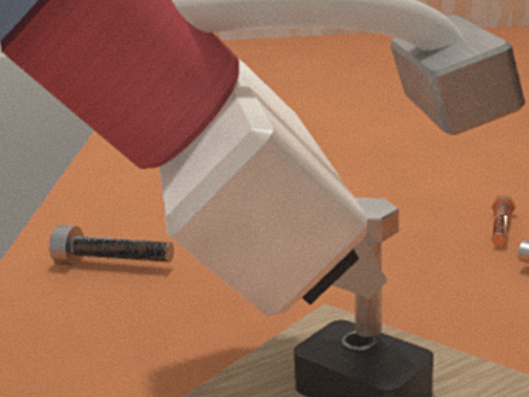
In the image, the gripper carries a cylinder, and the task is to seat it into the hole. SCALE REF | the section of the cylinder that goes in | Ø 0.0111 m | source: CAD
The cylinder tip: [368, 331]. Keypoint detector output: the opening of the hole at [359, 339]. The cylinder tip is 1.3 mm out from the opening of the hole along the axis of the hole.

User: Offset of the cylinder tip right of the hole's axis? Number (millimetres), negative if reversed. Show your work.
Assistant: Lower end at [368, 331], hole at [359, 339]
Gap along the axis ≈ 1.3 mm
Pushed straight in, it lands at [368, 334]
Its miss has a component of 9.3 px right
Scale that way ≈ 2.42 px/mm
Offset = 9.3 / 2.42 = 3.8 mm
Answer: 3.8
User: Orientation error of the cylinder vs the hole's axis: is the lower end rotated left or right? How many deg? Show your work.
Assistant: Lower end at [368, 331]
50 mm back along its center line: [367, 221]
If it were straight, that would be at [367, 221]
The difference has a component of 0.0 px right
At about 2.56 px/mm, that's 0.0 / 2.56 = 0.0 mm
Its upper end leans asin(0.0 / 50) = 0° that way
Answer: 0°
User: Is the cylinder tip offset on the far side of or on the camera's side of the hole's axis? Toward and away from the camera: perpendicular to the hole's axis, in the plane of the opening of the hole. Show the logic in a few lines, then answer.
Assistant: Lower end at [368, 331], hole at [359, 339]
Gap along the axis ≈ 1.3 mm
Pushed straight in, it lands at [368, 334]
Its miss has a component of 5.4 px away from the camera
Scale that way ≈ 1.25 px/mm
Offset = 5.4 / 1.25 = 4.3 mm
Answer: Far side
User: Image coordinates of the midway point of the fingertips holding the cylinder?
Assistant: [372, 280]
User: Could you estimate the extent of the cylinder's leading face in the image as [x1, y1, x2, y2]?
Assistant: [356, 326, 379, 337]
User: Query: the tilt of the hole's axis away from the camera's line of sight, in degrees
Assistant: 59
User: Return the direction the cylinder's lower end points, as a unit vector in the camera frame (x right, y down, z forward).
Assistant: [0.05, 0.91, 0.41]
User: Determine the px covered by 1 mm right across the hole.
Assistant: 2.4
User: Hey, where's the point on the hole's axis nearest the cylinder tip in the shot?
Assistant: [359, 336]
